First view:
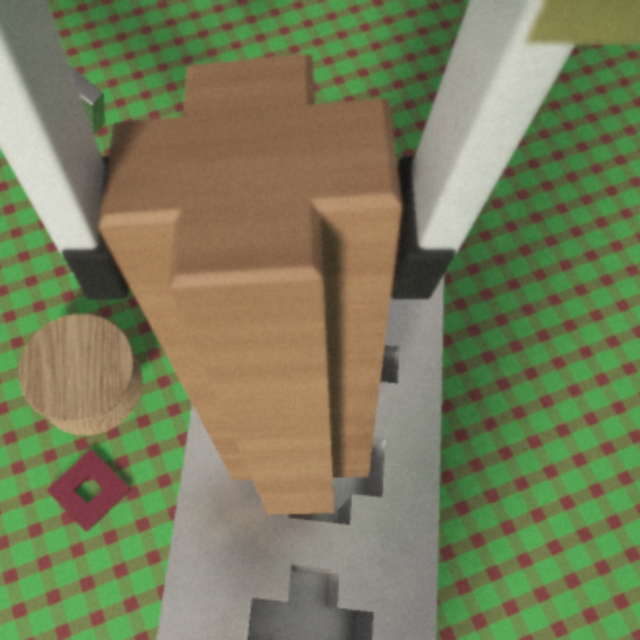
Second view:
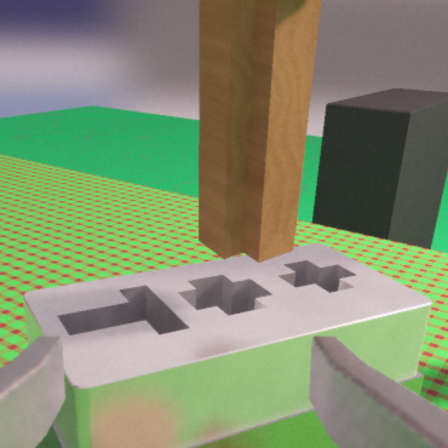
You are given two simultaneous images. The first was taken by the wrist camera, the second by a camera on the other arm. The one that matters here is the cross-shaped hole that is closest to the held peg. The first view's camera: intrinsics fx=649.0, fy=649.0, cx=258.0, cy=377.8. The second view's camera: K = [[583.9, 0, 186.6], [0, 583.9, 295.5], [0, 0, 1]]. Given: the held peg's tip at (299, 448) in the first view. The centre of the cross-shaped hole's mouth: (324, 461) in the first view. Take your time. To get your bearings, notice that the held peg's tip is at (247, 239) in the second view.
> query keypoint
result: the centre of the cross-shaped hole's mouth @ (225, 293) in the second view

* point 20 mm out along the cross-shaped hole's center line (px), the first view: (329, 448)
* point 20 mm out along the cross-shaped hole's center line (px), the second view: (227, 256)
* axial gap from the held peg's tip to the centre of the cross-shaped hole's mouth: 31.9 mm
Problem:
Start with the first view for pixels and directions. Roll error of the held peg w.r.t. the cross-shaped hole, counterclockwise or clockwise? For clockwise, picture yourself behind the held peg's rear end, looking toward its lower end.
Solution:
counterclockwise
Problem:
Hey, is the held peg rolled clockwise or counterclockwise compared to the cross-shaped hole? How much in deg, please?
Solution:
counterclockwise, 6 degrees
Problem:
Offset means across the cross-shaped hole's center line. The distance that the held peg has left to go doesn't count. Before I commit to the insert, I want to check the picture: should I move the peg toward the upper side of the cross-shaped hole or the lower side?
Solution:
Move it toward the upper side in the picture.
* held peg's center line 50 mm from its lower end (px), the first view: (287, 381)
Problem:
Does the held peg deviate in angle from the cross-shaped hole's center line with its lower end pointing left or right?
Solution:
right
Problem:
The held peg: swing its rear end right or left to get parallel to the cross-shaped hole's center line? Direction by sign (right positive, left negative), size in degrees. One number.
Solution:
7
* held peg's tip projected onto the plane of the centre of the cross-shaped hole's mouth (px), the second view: (242, 300)
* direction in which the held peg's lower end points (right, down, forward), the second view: [0.01, 0.82, 0.57]
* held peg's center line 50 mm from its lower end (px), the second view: (253, 135)
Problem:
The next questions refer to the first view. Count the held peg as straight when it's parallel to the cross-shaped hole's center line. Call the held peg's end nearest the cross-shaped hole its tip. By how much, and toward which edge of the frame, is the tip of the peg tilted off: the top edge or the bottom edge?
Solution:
7° toward the bottom edge
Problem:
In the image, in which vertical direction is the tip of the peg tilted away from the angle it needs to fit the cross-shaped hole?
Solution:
Down
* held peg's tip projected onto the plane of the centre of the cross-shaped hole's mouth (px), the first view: (294, 468)
